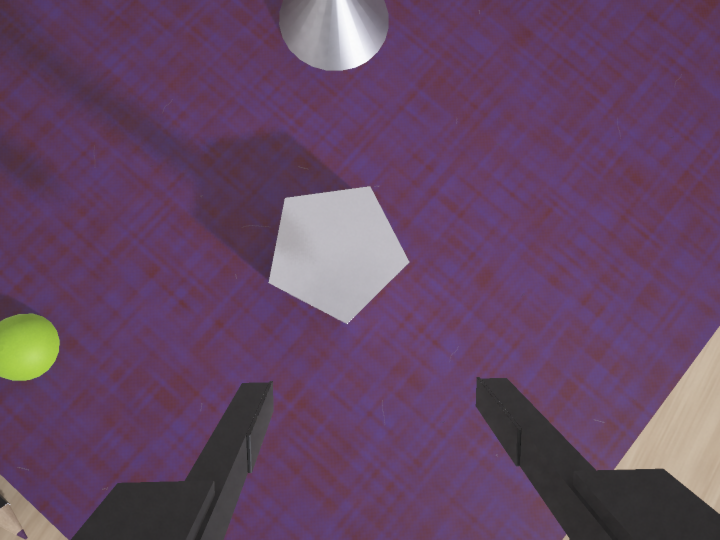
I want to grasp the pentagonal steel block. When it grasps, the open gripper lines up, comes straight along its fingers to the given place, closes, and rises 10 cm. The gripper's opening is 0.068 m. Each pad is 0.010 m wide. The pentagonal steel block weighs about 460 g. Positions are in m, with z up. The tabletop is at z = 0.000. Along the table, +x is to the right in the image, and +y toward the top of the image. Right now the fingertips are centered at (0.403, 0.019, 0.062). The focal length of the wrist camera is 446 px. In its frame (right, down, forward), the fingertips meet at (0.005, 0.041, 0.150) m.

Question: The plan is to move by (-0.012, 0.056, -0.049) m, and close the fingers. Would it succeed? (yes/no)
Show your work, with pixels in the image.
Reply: Open fingertips: (267, 254) and (415, 252)
Their height above the table: 0.013 m
Way in: clear.
The fingers overlap it by 0.012 m from their tips.
Width at the pads: 0.059 m
Once gripped, the pads press on it about 5° from head-on.
Weight: about 460 g
Center of mass: (336, 254)
The pads can hold that.
Answer: yes

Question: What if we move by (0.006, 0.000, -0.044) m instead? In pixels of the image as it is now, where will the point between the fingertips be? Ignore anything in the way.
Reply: (381, 378)

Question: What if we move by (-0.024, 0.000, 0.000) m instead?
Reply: (302, 393)

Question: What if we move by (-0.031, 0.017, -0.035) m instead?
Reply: (293, 339)

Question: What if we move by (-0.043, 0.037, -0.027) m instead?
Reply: (262, 290)

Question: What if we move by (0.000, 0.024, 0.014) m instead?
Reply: (378, 319)

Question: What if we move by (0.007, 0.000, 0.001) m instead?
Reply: (397, 393)
